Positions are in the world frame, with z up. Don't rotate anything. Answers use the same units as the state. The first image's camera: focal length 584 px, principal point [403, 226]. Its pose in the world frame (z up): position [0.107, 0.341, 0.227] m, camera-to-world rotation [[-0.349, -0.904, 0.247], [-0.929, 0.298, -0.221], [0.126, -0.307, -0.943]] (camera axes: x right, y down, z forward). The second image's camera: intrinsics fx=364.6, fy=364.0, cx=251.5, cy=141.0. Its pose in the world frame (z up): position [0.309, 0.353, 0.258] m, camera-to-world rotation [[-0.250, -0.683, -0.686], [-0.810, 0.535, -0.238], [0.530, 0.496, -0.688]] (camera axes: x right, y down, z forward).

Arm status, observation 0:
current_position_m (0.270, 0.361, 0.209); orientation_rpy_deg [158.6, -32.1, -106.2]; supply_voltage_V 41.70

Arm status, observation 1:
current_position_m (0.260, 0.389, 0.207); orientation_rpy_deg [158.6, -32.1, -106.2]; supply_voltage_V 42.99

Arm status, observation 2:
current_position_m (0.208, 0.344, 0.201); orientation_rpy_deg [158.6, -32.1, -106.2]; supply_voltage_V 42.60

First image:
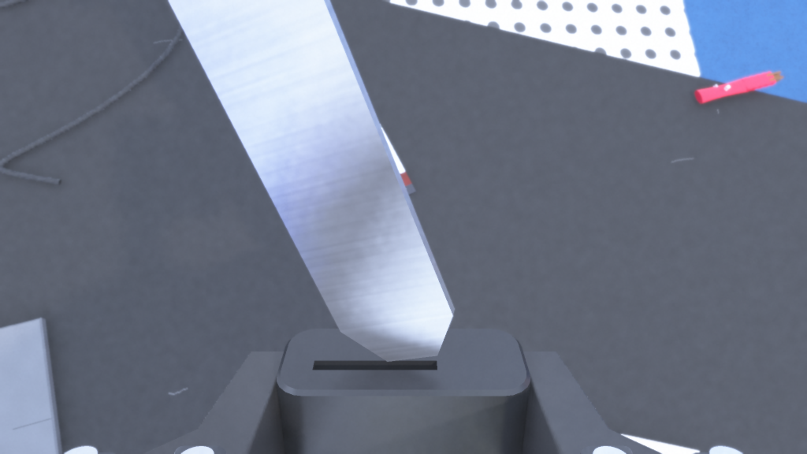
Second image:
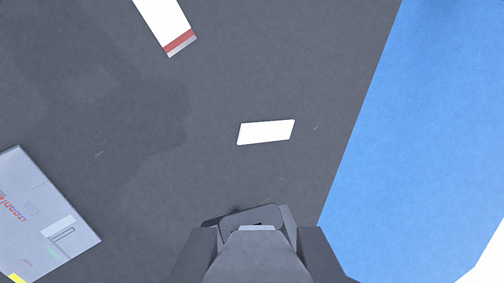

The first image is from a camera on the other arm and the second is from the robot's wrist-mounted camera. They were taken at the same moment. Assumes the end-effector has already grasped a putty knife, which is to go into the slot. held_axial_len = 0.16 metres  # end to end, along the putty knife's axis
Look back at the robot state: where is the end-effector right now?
(0.208, 0.344, 0.201)
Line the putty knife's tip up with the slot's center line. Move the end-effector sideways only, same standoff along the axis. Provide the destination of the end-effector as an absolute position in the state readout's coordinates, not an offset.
(0.210, 0.350, 0.200)
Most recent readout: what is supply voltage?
42.60 V
